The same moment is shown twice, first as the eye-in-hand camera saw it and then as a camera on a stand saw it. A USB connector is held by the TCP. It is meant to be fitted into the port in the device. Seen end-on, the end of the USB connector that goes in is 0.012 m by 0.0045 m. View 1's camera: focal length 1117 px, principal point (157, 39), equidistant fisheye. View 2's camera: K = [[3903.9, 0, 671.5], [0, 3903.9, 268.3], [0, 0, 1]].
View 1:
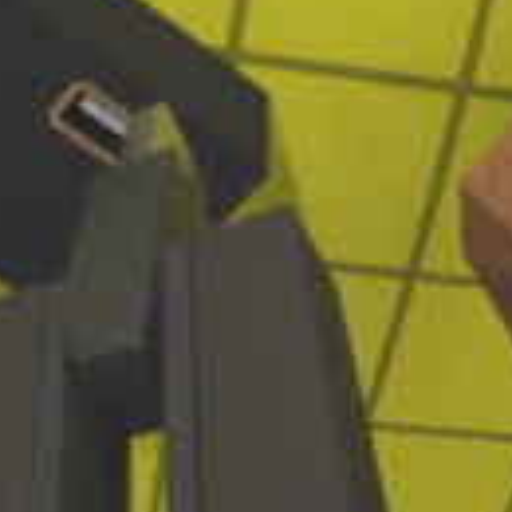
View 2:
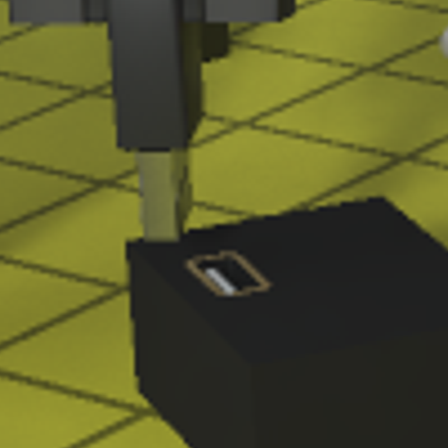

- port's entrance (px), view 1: (111, 133)
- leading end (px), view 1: (168, 151)
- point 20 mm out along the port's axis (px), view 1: (86, 229)
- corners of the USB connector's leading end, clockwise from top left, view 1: (127, 114), (164, 101), (208, 186), (172, 198)
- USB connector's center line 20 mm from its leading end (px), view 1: (151, 256)
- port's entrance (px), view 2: (227, 274)
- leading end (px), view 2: (168, 224)
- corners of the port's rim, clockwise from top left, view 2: (192, 262), (230, 255), (263, 286), (224, 294)
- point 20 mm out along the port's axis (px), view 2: (217, 123)
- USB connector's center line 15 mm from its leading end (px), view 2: (160, 110)
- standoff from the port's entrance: 6.2 mm
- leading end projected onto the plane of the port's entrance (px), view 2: (171, 270)
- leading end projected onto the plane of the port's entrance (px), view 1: (172, 124)

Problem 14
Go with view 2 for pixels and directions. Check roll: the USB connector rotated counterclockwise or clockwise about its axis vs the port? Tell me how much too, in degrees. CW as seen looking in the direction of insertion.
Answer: clockwise, 27 deg

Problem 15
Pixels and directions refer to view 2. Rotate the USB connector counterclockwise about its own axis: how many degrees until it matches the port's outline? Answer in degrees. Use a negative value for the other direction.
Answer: 27

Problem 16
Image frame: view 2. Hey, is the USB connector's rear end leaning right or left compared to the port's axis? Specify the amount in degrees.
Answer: 0 deg

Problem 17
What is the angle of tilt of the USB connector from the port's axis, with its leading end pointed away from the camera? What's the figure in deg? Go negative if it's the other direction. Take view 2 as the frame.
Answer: 0

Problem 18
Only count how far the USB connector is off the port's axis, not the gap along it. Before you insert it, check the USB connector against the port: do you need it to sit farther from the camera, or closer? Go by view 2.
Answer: Closer

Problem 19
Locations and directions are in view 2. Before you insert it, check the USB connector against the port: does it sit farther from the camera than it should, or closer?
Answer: Farther
